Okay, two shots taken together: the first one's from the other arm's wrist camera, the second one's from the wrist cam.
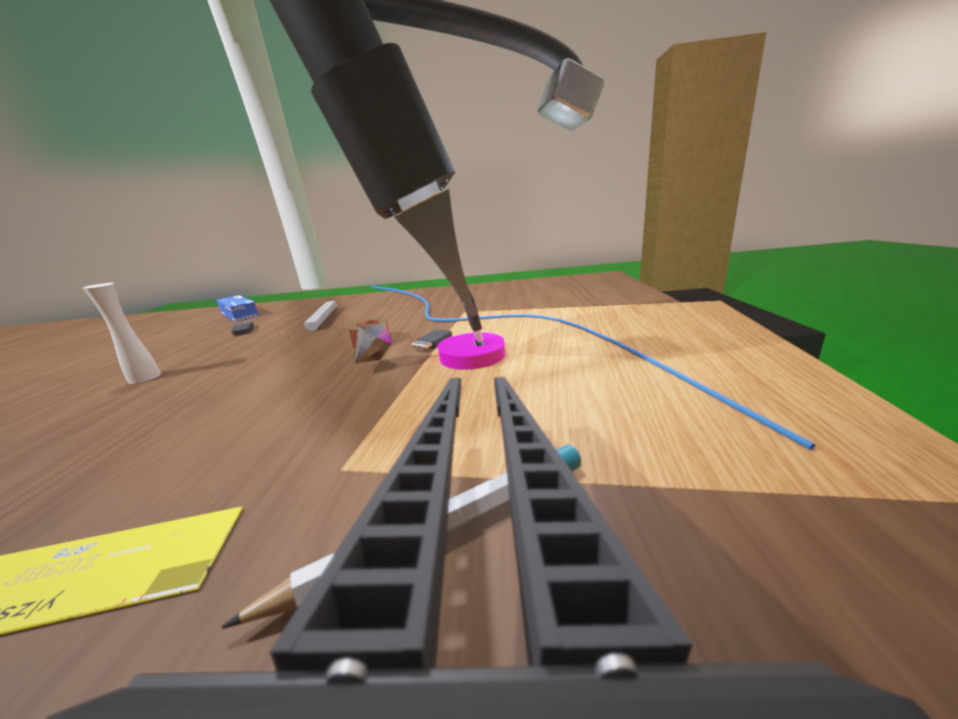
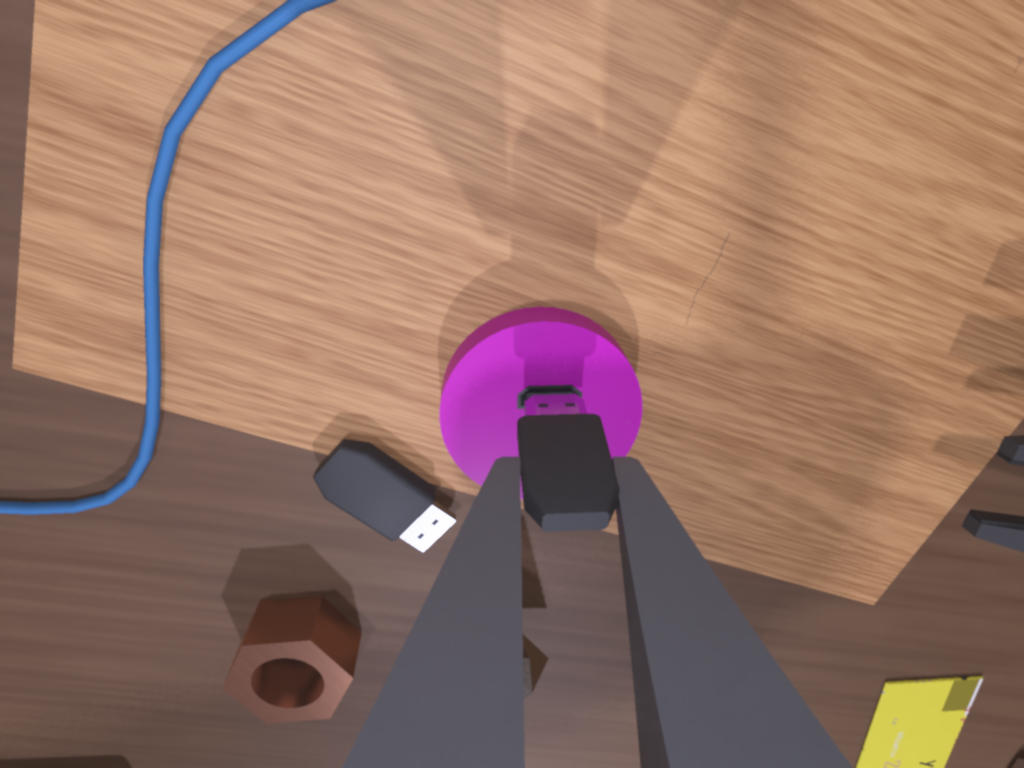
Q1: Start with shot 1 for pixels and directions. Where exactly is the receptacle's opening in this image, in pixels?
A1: (479, 342)
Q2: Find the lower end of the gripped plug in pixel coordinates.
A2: (479, 338)
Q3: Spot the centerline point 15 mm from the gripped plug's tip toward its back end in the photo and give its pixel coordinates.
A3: (473, 319)
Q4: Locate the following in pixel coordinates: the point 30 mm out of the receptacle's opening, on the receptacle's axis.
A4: (474, 303)
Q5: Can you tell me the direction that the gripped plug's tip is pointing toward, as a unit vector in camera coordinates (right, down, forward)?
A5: [0.26, 0.88, 0.40]
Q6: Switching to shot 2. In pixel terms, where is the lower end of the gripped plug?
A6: (554, 401)
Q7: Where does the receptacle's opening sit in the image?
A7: (549, 396)
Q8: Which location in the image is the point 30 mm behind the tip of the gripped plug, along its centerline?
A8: (570, 493)
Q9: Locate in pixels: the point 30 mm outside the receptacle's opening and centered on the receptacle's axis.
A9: (566, 465)
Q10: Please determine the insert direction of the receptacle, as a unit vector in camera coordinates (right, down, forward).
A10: [-0.06, -0.44, 0.90]
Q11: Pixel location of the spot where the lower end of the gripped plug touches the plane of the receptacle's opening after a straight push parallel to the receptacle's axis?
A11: (552, 394)
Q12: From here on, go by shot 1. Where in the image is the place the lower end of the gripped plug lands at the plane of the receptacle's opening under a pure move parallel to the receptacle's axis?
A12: (479, 343)
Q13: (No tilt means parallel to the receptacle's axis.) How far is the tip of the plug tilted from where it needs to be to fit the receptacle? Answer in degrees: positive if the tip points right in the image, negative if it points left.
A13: +10°
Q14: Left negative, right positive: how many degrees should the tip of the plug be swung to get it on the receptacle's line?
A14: -10°
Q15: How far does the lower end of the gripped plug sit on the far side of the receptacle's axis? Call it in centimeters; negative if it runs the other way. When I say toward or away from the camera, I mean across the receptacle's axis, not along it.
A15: -0.05
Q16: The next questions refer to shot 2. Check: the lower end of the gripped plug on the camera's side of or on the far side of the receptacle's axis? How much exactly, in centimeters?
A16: Camera's side, 0.03 cm
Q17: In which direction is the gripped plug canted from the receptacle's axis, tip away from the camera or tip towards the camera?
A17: Towards
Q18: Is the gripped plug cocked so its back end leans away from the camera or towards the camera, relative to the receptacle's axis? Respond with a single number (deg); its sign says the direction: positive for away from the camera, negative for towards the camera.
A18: 10
